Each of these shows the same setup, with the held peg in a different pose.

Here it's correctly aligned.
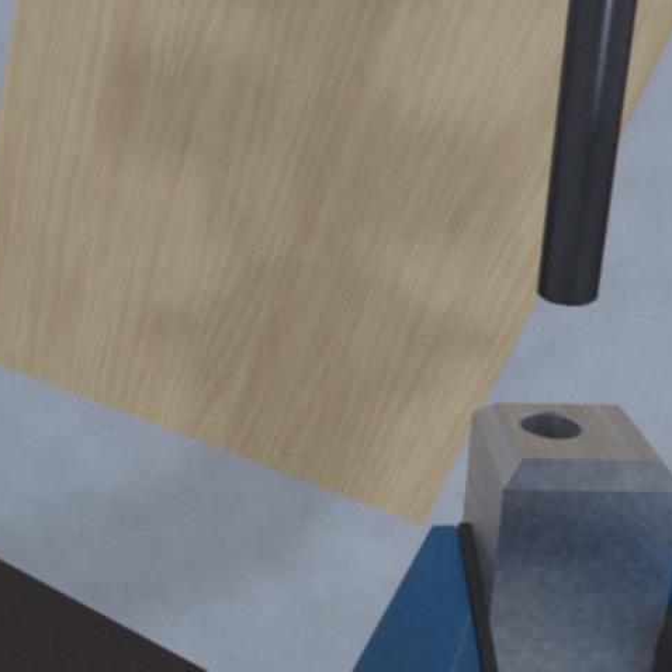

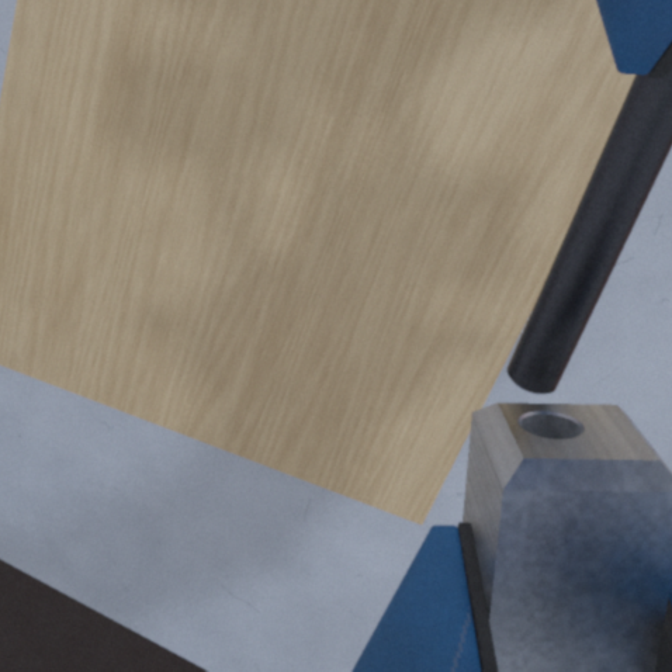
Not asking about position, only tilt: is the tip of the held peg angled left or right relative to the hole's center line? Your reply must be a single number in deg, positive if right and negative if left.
-16
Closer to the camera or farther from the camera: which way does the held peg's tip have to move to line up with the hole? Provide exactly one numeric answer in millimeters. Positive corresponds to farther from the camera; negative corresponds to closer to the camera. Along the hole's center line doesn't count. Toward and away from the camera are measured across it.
-9.6
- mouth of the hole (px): [551, 424]

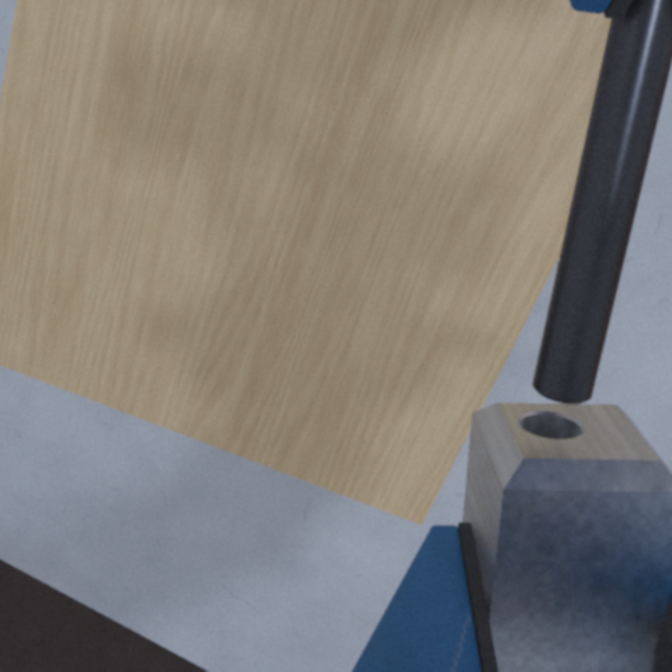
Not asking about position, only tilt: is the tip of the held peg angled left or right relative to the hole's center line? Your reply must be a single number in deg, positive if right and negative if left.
-5
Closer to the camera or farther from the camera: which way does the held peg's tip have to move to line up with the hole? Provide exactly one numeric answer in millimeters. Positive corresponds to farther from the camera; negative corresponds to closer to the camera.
2.1
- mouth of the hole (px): [551, 424]

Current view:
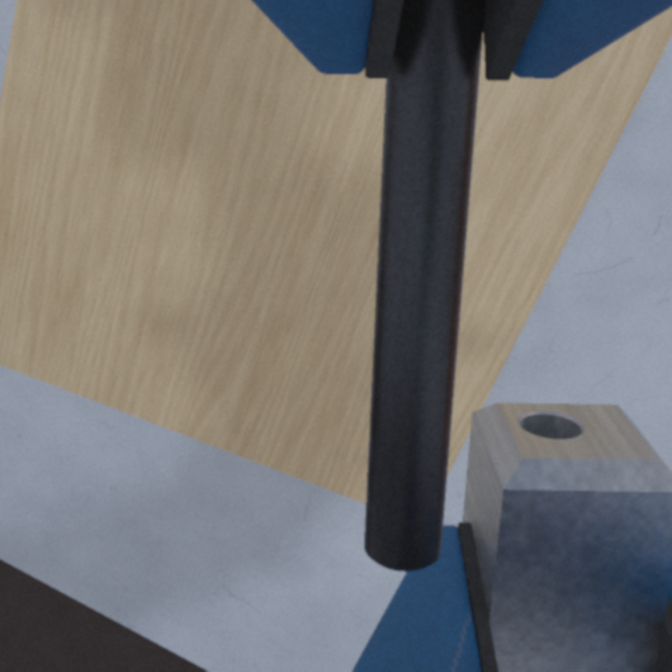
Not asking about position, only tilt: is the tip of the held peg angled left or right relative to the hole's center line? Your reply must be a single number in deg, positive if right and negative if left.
0
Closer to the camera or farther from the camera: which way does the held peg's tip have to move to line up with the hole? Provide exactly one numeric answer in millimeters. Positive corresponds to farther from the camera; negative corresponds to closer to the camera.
30.7
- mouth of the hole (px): [551, 424]
